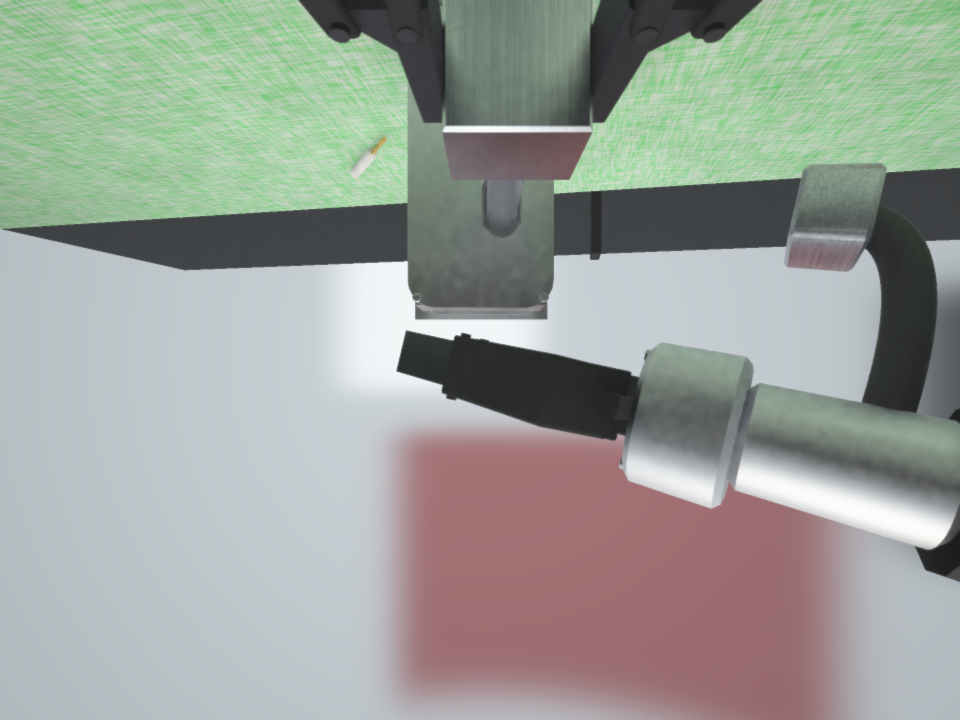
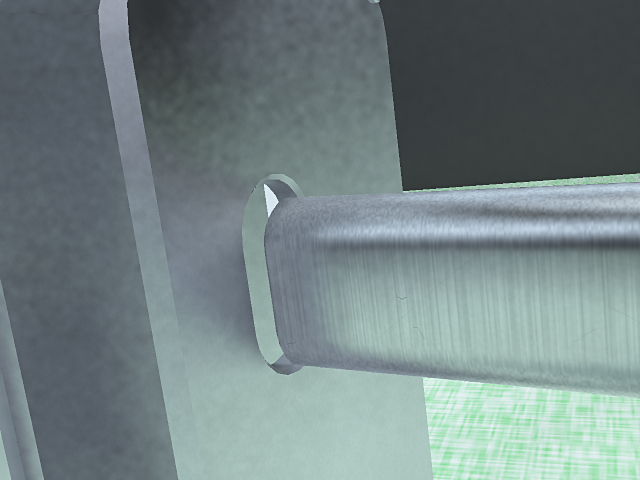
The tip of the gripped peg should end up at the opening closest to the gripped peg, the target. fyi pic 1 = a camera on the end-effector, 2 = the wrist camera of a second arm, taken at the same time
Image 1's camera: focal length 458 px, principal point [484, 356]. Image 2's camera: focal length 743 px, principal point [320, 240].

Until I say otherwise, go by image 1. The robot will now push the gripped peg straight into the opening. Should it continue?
Yes. It's lined up and straight, so slide it straight in.
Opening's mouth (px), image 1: [501, 204]
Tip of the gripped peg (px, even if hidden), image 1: [501, 201]
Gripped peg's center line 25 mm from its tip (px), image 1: [503, 184]
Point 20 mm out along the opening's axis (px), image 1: [503, 191]
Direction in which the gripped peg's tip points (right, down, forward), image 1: [0.00, 0.00, 1.00]
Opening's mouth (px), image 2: [285, 274]
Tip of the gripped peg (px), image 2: [291, 281]
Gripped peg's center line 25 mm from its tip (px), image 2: [418, 285]
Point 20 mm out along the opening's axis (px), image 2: [384, 277]
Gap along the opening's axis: 1.1 mm
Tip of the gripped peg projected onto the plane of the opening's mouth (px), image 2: [286, 281]
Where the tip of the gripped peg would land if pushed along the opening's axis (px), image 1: [501, 202]

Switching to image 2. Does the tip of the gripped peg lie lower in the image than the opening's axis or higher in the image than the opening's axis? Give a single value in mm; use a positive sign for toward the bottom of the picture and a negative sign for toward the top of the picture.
1.2

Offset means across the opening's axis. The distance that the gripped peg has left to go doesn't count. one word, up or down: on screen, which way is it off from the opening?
down
